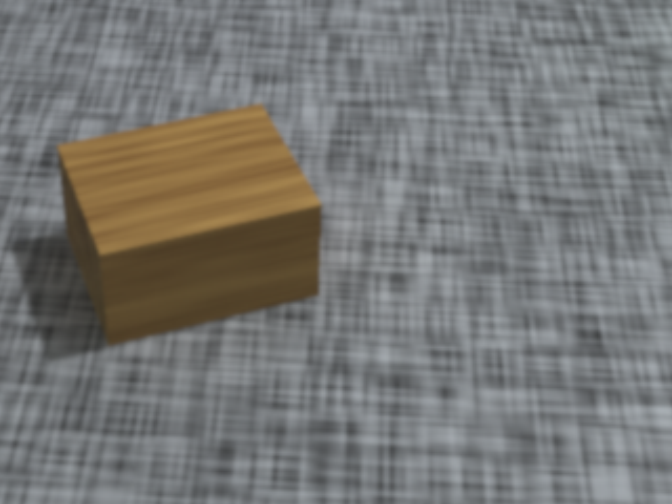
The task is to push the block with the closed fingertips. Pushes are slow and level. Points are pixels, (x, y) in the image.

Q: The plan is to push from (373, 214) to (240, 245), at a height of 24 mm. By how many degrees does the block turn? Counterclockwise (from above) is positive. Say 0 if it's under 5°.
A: -23
